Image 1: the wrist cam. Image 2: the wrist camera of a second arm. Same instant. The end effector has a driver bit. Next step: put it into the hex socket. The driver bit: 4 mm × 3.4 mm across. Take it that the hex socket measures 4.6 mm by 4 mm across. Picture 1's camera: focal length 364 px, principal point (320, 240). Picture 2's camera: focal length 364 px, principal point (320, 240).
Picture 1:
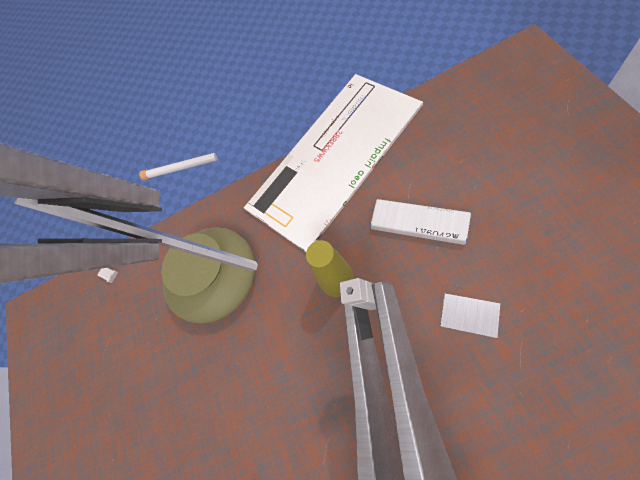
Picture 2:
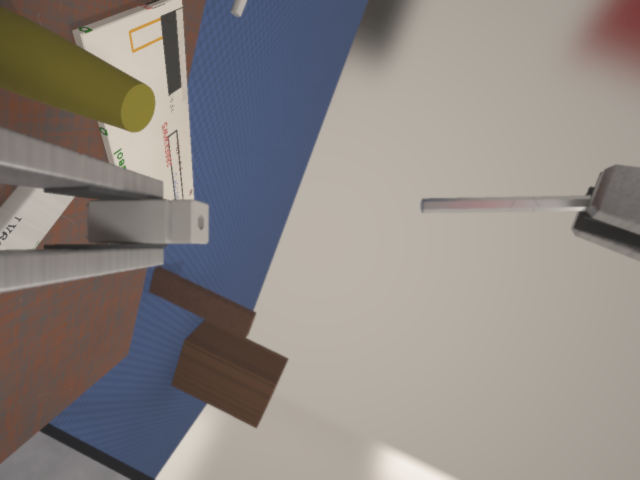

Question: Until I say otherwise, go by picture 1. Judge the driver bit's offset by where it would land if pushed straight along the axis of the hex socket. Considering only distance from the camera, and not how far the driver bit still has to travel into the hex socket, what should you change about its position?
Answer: Move it closer to the camera
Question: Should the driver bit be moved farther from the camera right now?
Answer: No
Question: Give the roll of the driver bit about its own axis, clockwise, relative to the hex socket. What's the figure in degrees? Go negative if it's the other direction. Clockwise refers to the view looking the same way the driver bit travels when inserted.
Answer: -5
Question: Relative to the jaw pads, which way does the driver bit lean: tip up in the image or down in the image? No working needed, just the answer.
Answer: down
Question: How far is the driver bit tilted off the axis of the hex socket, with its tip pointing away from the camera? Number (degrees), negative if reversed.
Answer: -1
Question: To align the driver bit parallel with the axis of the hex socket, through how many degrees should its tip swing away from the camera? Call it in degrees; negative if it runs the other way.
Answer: +1
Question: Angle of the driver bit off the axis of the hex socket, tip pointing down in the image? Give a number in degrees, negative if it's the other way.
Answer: +1
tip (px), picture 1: (254, 266)
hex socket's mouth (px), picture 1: (349, 290)
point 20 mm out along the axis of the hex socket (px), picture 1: (326, 283)
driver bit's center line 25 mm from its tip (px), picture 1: (197, 249)
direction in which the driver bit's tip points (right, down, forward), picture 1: [0.61, 0.28, 0.74]
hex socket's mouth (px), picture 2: (201, 222)
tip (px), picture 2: (421, 205)
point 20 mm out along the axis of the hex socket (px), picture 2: (272, 222)
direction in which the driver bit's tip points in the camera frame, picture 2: [-1.00, 0.01, 0.07]
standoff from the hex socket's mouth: 60.0 mm
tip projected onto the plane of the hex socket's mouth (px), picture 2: (202, 207)
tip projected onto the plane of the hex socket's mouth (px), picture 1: (342, 291)
